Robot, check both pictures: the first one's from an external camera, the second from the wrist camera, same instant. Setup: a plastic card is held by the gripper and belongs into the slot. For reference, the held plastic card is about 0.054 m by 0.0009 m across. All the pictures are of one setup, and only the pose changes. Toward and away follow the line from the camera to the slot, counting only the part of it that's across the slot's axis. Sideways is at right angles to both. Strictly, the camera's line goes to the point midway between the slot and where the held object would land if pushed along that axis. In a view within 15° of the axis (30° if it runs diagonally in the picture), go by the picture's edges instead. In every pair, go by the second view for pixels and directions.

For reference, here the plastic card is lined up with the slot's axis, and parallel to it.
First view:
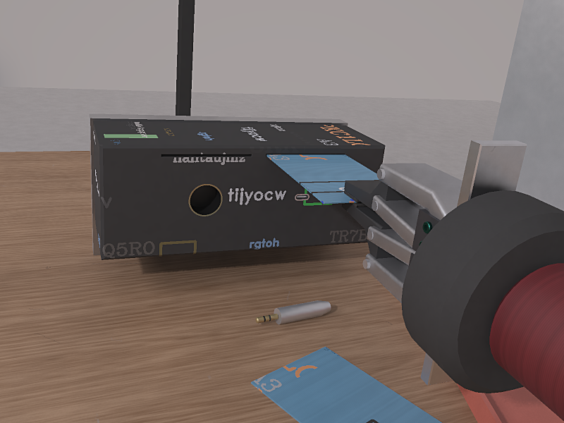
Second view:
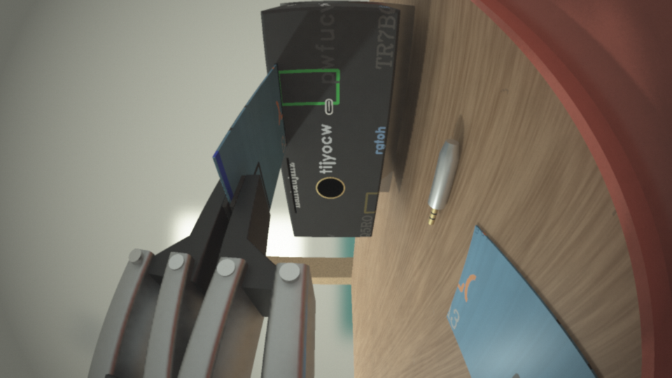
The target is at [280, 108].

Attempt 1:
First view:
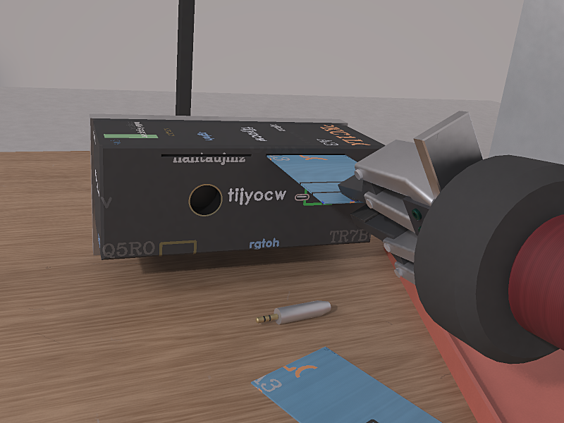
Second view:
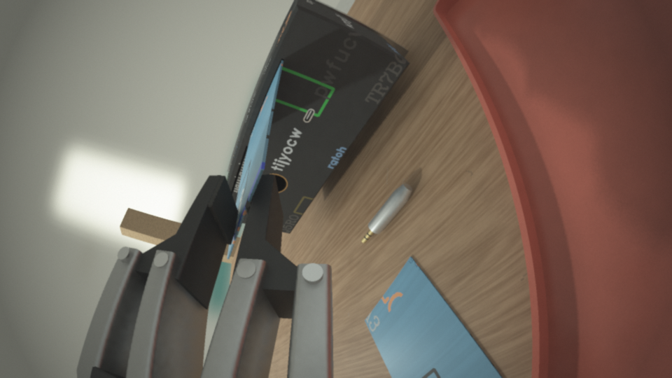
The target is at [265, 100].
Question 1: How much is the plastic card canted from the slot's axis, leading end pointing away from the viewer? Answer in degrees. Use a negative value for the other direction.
0

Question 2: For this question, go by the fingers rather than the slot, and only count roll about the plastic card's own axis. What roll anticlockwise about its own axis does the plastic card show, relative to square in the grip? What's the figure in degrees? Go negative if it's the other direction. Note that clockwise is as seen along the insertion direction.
-29

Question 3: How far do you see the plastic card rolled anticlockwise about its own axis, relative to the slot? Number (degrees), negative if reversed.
0

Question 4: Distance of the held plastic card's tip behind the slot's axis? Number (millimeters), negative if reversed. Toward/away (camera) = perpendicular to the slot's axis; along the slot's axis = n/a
0.2

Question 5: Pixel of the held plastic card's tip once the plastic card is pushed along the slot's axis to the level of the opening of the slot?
[265, 100]

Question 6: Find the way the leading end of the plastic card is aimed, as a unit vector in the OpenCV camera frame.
[-0.10, -0.73, 0.68]

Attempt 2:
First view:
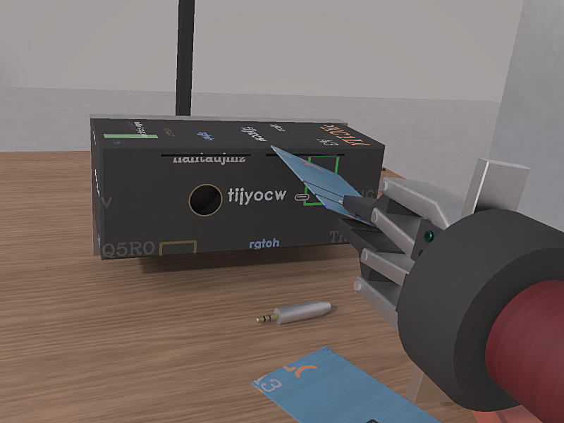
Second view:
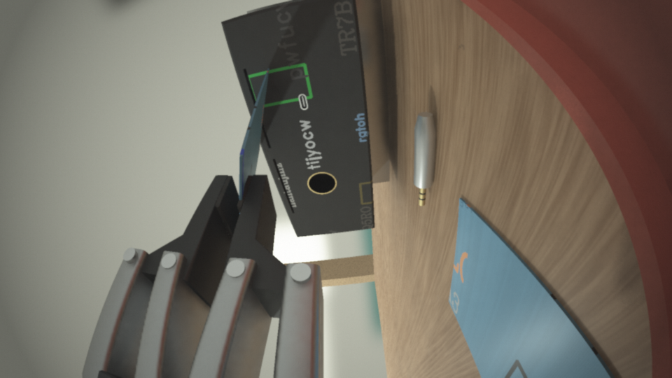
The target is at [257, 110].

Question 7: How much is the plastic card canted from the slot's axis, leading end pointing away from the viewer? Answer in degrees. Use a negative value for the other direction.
3

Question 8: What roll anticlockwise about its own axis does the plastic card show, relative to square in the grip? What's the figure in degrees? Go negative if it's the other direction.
-14

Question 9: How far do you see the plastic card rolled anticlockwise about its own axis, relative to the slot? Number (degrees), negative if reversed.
-22

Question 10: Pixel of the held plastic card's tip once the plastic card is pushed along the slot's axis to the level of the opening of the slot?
[263, 110]

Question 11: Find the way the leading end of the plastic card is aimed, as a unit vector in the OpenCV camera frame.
[-0.14, -0.66, 0.74]

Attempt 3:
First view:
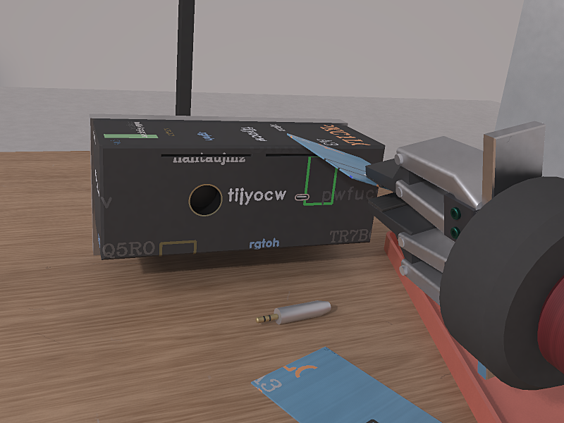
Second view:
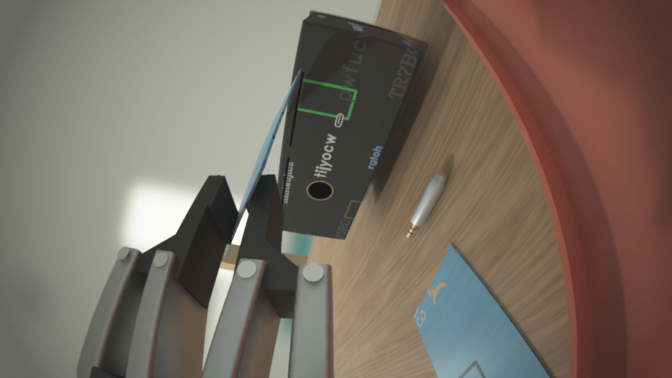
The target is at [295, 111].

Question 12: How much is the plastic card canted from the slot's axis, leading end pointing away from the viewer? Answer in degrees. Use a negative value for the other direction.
0

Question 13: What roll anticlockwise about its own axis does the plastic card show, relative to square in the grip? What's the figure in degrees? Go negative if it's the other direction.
-30

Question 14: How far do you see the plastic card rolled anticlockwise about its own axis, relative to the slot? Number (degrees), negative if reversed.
-17

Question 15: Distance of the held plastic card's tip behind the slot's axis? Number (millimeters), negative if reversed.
-4.9

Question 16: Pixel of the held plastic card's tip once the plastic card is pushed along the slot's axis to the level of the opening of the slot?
[283, 100]

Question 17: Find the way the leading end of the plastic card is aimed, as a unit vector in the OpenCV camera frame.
[0.00, -0.68, 0.73]
